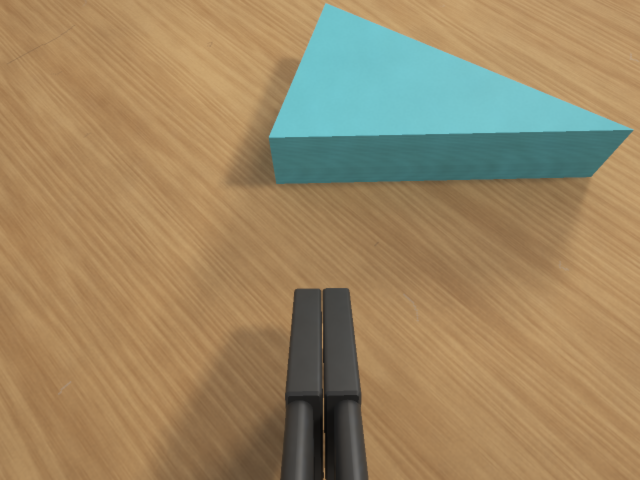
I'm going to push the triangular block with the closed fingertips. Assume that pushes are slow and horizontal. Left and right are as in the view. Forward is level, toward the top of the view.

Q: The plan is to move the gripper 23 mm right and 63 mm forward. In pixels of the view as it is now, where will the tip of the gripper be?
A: (397, 122)

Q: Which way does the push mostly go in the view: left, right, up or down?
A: up

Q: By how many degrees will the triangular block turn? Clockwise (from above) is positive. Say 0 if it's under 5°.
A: 0

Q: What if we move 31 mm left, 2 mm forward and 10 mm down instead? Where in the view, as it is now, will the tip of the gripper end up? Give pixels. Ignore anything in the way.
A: (203, 330)

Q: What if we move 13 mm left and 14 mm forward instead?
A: (271, 273)

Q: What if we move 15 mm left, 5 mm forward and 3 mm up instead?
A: (260, 305)
